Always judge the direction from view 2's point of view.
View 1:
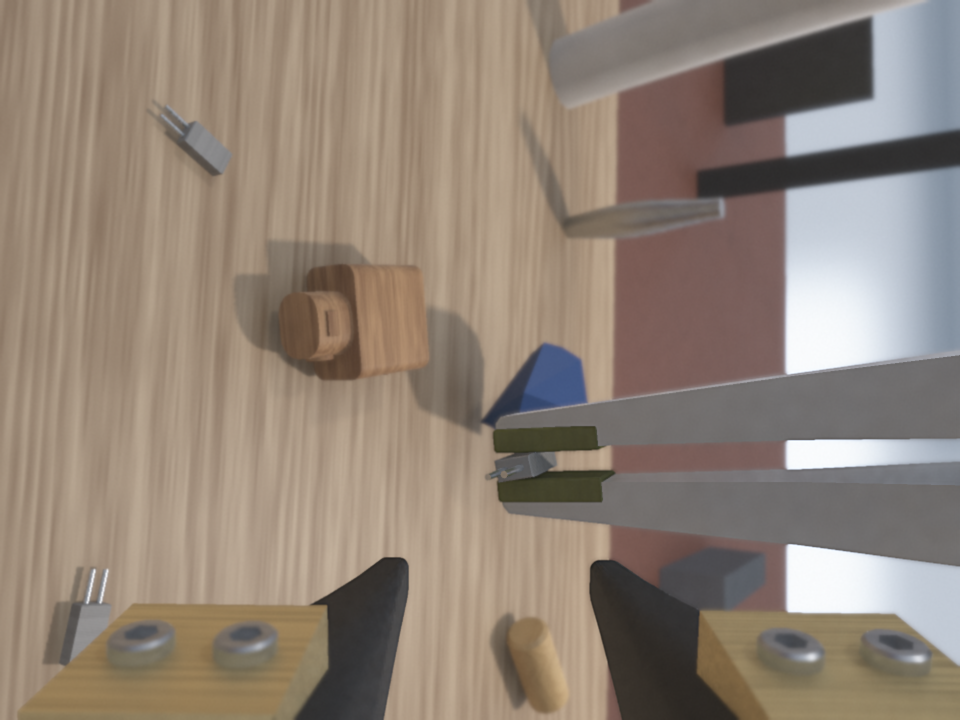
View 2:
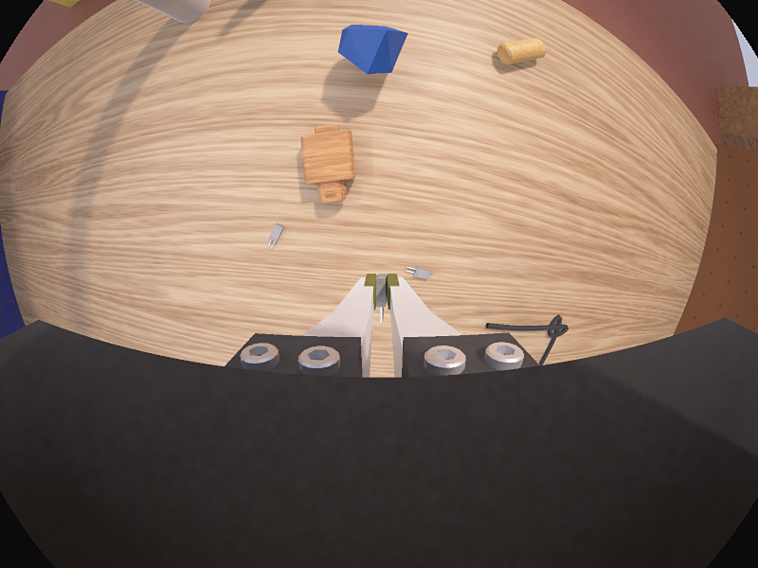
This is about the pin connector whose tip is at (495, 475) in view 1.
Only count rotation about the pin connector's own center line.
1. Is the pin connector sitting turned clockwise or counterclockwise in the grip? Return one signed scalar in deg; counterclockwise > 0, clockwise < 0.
-7.5
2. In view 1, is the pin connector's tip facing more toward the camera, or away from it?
Toward
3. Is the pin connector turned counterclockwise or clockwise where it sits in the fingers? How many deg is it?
7.5° clockwise
